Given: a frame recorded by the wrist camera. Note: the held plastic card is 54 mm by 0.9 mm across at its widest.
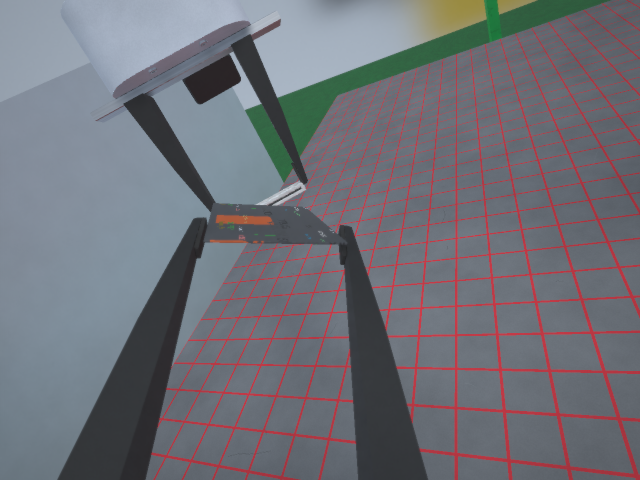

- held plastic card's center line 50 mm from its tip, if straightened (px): (252, 212)
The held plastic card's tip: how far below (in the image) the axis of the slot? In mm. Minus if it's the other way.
-2.9
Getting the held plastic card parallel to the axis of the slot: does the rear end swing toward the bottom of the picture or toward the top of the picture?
up
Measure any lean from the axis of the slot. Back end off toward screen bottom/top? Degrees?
Toward screen bottom, 6°
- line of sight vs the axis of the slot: 6 deg
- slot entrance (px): (264, 208)
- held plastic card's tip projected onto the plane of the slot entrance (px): (263, 203)
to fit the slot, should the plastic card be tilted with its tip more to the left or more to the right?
right
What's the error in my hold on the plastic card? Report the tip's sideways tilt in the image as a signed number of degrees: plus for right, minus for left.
-9°
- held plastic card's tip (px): (260, 205)
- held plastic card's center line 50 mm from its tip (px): (269, 222)
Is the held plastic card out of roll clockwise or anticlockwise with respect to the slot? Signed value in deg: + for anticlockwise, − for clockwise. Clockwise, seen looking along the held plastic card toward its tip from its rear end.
-32
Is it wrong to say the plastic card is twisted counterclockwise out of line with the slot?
Yes
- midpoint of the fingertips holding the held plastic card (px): (274, 226)
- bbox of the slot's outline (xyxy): [228, 187, 300, 228]
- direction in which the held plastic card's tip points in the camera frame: [-0.23, -0.25, 0.94]
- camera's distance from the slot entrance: 24.3 cm
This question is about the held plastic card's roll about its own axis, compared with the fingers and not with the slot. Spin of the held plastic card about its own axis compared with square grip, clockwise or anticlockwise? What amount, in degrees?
0 deg
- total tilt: 10 deg
